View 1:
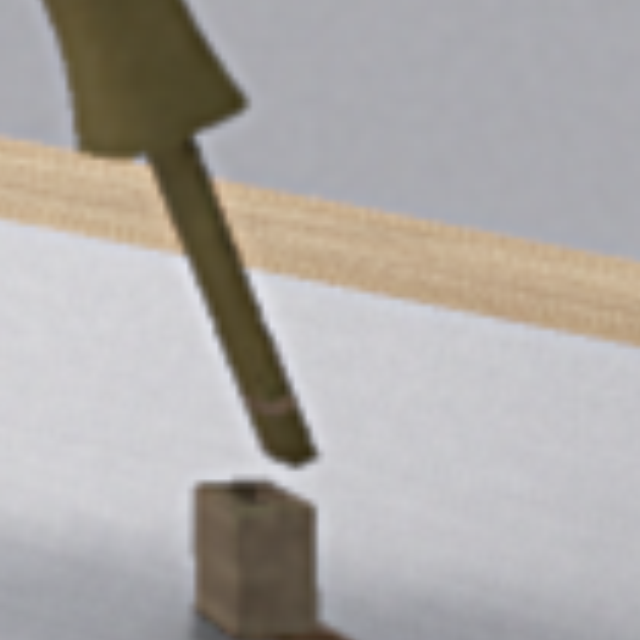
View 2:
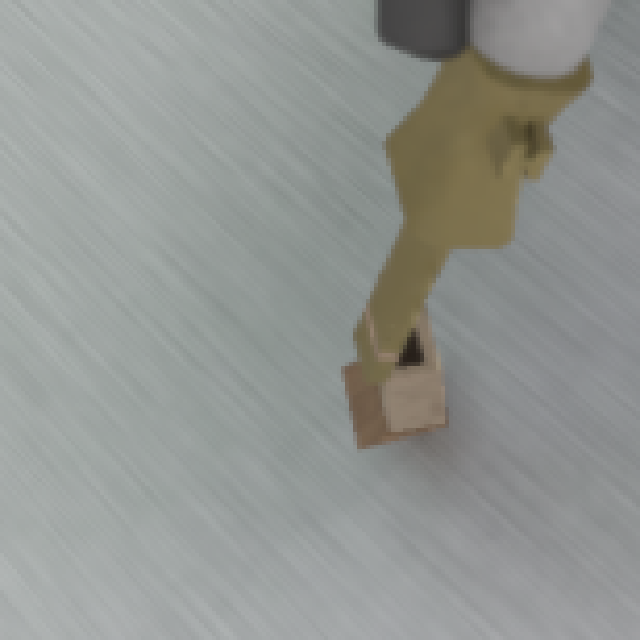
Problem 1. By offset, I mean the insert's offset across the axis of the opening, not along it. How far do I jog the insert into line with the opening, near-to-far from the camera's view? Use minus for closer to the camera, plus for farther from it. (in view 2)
+3 mm

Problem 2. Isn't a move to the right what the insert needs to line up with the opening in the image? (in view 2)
Yes

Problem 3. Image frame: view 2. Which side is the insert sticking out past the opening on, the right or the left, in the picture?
left

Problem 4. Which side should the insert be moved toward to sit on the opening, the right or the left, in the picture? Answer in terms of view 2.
right

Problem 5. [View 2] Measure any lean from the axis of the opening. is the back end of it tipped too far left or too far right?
right

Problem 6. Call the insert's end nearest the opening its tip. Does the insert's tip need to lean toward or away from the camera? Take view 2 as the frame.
It needs to lean away from the camera.
